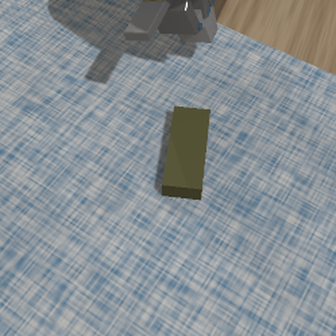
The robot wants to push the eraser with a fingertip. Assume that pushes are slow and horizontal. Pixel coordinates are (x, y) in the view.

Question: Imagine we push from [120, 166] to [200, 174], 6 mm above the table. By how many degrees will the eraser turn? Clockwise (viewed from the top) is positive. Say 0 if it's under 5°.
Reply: -50
